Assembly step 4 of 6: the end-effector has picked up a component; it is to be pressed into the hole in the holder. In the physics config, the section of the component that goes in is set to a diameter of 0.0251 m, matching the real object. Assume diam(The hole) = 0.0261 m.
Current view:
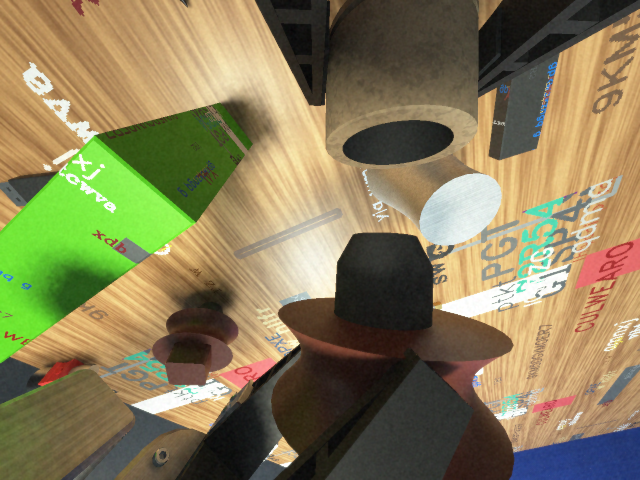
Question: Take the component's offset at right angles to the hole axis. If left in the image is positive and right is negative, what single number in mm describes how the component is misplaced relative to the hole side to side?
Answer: +2.4 mm
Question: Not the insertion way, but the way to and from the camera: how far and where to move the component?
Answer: 5.4 mm closer to the camera
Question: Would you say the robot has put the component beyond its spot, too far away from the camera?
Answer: Yes
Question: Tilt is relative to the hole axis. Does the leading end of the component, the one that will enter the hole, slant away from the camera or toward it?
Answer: away
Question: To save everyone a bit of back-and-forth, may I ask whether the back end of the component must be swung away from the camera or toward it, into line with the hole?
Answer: Away
